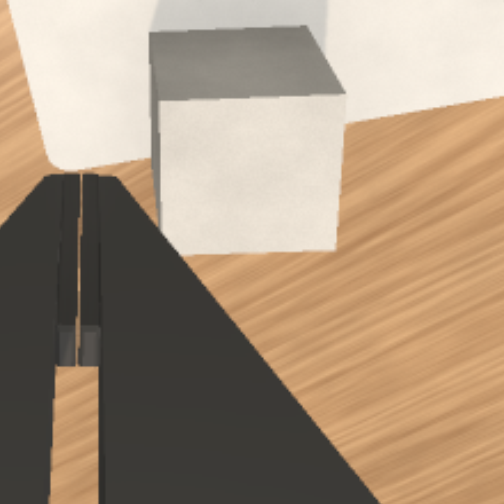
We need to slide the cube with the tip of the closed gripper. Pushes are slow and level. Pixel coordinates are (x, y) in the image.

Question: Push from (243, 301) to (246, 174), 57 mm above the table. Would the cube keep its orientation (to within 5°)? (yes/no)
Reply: yes

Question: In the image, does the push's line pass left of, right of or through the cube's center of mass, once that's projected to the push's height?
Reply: Through it

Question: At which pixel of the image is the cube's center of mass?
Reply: (237, 135)

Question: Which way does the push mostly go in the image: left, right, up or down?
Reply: up
